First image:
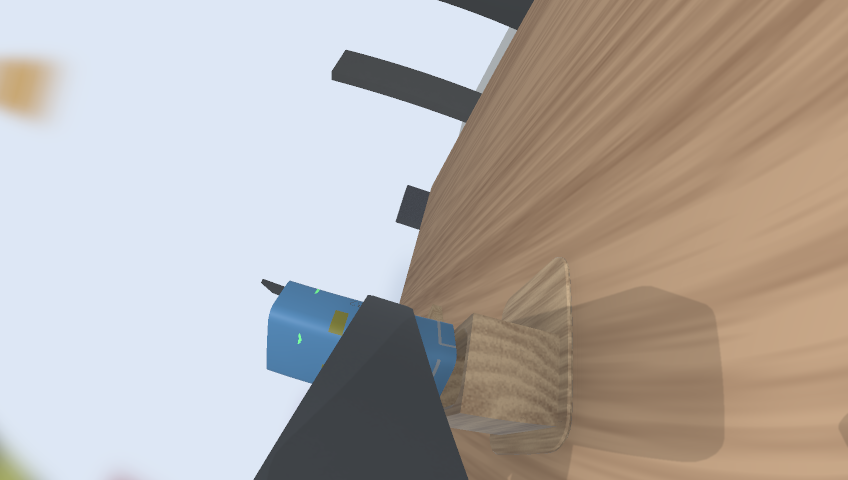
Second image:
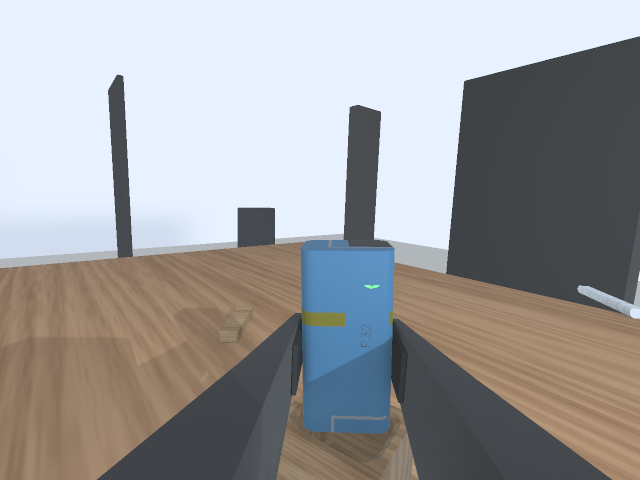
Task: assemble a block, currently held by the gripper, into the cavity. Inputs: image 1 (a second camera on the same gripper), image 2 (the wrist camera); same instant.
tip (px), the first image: (441, 368)
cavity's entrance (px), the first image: (445, 373)
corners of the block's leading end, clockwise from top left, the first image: (452, 319), (457, 360), (429, 416), (428, 374)
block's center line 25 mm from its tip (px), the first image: (370, 352)
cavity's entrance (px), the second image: (345, 417)
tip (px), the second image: (345, 409)
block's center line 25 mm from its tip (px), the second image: (346, 341)
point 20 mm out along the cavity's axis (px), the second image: (347, 362)
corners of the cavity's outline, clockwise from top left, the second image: (290, 418), (327, 385), (399, 417), (369, 462)
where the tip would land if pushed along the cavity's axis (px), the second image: (345, 413)
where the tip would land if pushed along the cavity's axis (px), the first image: (445, 369)

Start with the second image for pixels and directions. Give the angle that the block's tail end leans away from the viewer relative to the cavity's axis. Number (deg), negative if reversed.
0

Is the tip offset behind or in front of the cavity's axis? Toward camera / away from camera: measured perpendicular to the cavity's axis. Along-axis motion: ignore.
behind

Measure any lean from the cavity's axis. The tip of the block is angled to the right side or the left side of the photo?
It is angled to the right side.

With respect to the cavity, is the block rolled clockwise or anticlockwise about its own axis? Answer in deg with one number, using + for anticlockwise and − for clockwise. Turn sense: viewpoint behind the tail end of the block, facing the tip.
32
